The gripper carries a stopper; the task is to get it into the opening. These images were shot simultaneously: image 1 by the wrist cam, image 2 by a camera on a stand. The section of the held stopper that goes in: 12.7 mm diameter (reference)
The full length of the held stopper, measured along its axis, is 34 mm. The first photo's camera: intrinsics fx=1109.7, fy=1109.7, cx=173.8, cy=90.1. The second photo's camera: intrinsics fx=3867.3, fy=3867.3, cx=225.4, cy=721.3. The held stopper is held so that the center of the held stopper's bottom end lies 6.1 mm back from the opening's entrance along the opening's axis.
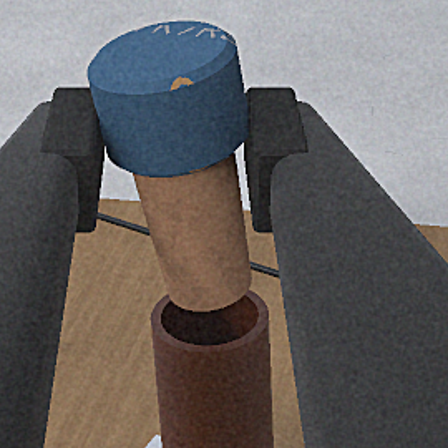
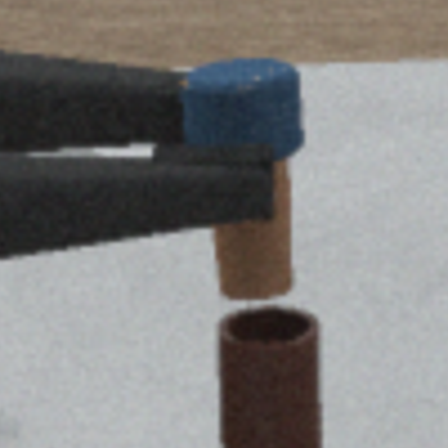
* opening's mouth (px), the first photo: (209, 315)
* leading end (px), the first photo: (209, 283)
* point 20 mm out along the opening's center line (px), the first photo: (201, 183)
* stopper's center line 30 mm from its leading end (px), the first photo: (166, 79)
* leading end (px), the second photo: (256, 290)
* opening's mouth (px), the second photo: (268, 326)
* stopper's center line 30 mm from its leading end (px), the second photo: (241, 96)
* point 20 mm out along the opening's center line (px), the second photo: (264, 204)
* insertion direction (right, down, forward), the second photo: [0.03, 0.87, 0.50]
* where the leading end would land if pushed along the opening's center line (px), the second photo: (257, 327)
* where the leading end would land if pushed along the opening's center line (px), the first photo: (212, 322)

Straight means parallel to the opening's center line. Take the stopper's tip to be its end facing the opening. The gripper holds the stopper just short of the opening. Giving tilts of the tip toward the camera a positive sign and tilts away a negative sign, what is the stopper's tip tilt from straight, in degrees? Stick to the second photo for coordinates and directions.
+7°

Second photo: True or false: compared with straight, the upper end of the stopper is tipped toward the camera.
False

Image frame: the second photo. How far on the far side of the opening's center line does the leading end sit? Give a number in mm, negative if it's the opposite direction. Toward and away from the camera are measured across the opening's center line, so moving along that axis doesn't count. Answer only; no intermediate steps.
-0.2

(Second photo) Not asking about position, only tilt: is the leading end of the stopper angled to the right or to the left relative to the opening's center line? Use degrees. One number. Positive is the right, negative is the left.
3
